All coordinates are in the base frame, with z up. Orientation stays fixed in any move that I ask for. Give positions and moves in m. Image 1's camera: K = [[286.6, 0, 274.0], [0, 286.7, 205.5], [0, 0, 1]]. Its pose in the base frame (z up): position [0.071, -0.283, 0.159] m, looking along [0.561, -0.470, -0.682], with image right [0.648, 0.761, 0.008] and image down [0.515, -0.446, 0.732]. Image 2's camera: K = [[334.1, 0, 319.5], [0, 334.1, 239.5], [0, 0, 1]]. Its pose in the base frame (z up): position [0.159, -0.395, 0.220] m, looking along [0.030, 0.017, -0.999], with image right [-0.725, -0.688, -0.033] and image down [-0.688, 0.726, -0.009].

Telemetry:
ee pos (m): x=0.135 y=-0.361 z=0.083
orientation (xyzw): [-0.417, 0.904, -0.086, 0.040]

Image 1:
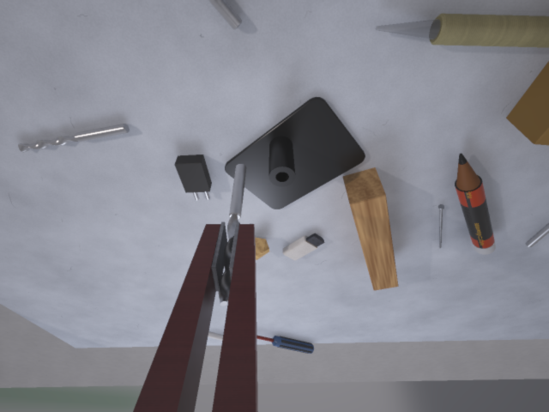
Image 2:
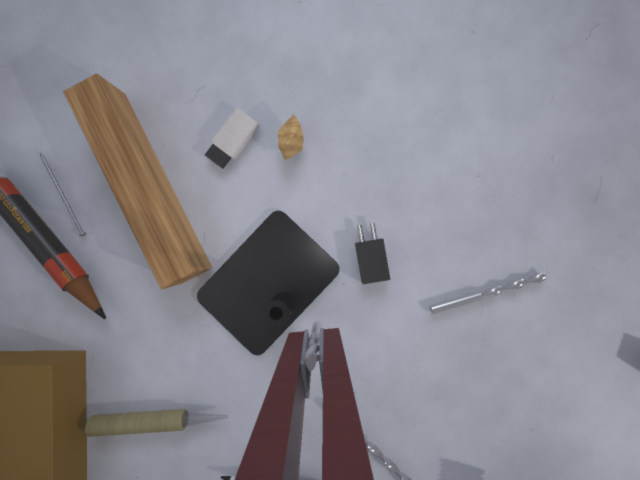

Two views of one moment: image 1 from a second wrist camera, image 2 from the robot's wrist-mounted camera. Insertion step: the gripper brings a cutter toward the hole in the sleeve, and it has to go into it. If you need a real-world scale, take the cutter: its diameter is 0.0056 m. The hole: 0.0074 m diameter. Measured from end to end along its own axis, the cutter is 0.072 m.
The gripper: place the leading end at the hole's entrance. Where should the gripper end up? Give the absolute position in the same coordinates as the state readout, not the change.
x=0.156 y=-0.350 z=0.081

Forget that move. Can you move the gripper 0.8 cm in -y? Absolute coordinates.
x=0.135 y=-0.369 z=0.083
